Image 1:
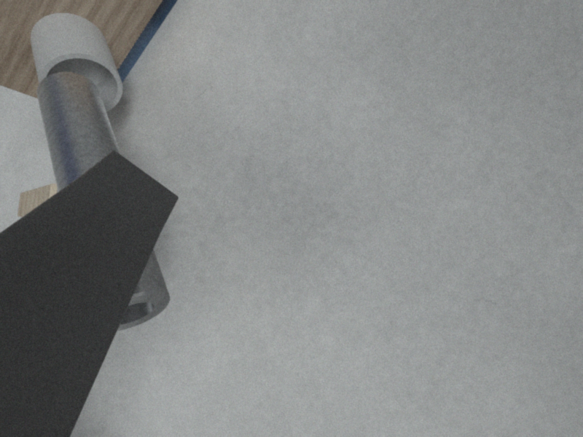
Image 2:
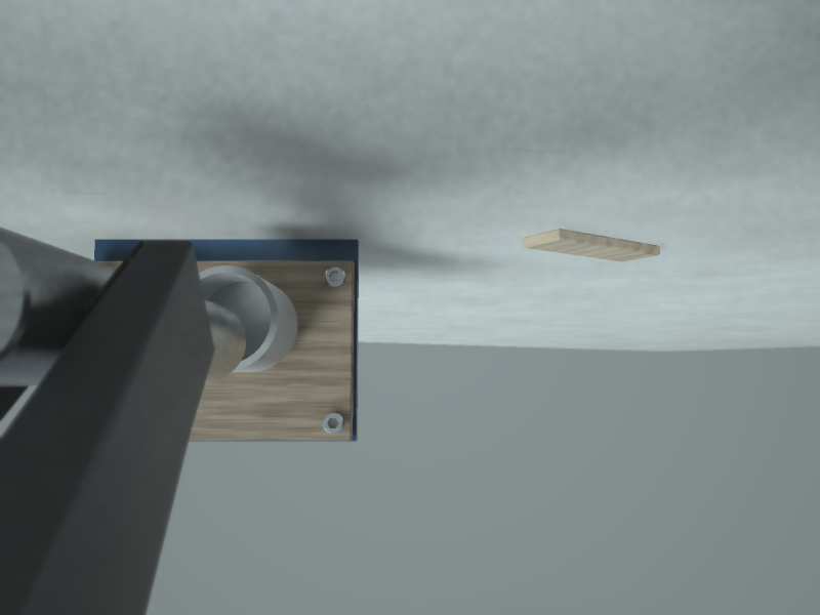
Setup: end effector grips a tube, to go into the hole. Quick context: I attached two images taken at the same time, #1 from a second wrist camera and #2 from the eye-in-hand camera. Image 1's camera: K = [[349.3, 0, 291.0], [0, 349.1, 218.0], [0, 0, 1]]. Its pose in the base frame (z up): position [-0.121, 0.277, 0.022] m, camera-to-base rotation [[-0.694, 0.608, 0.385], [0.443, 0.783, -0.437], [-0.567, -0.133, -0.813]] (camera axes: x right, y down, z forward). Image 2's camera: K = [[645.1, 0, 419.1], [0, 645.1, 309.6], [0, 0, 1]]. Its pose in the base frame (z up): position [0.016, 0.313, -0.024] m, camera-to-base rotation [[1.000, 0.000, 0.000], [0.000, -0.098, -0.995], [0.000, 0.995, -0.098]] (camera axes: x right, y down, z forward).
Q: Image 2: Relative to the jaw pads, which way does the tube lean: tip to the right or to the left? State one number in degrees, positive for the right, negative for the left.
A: 1
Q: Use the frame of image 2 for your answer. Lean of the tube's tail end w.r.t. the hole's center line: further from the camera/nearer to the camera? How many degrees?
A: 1° further
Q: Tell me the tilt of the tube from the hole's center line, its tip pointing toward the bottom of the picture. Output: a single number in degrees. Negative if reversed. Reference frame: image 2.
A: 0
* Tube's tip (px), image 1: (69, 96)
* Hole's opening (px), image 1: (83, 87)
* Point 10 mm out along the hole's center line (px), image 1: (87, 102)
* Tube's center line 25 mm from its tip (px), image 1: (82, 140)
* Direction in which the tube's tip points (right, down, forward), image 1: [-0.45, -0.78, 0.44]
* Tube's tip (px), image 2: (206, 342)
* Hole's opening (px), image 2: (224, 318)
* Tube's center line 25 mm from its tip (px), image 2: (168, 336)
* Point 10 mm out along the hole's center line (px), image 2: (213, 314)
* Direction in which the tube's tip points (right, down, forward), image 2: [0.01, 0.10, 0.99]
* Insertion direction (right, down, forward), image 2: [0.00, 0.10, 1.00]
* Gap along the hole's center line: 12 mm
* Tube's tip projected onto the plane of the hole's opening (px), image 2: (220, 344)
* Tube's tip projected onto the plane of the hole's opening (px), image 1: (65, 77)
